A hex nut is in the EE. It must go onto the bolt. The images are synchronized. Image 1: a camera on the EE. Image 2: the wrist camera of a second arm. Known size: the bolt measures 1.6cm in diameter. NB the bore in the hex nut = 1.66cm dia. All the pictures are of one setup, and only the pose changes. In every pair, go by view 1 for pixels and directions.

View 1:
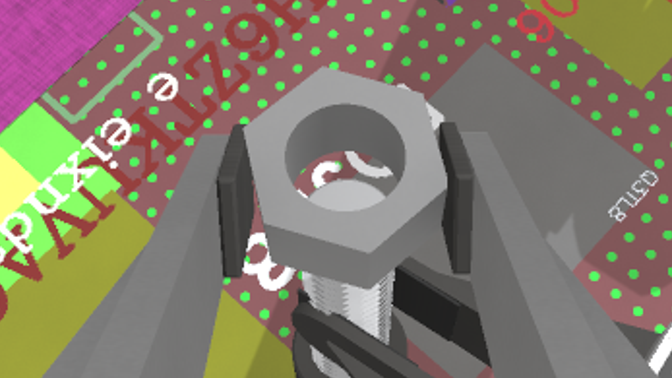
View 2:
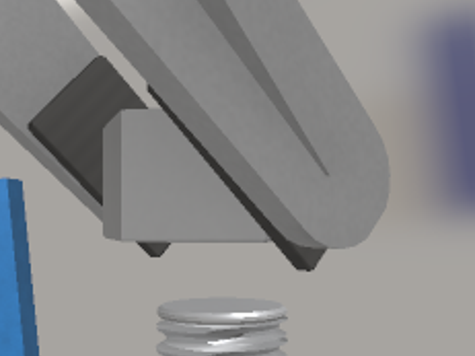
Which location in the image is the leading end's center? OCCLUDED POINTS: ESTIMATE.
[346, 200]

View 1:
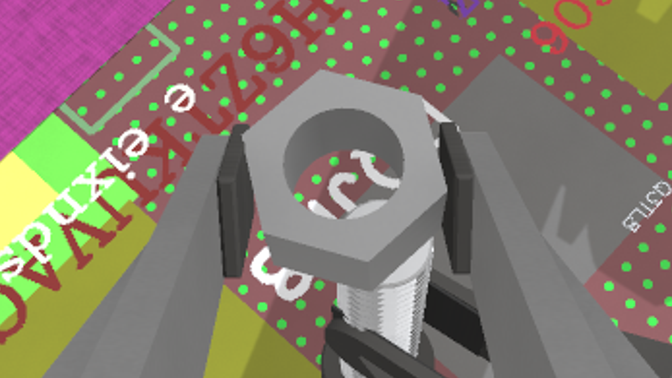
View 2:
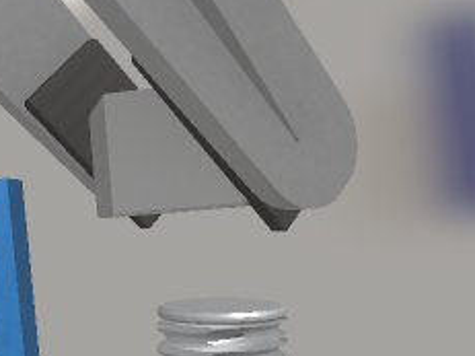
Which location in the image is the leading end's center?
[348, 200]

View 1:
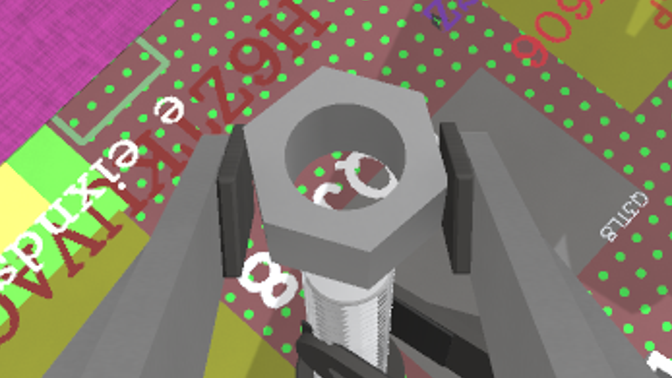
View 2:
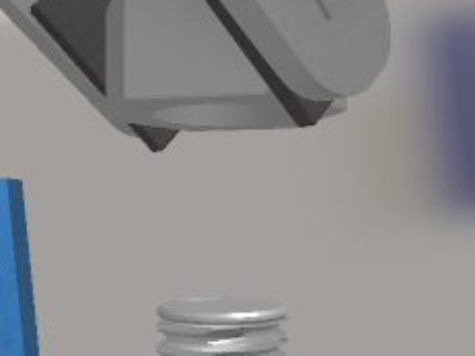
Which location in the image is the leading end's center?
[346, 200]

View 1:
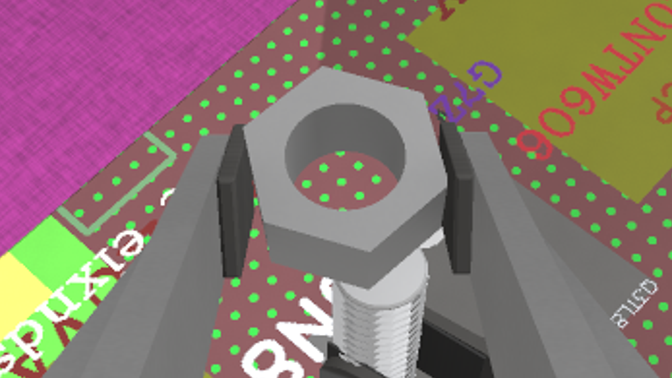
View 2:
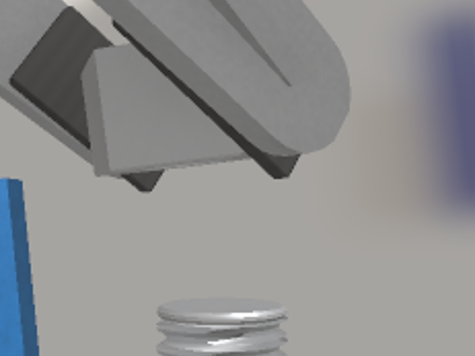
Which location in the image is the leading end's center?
[346, 200]
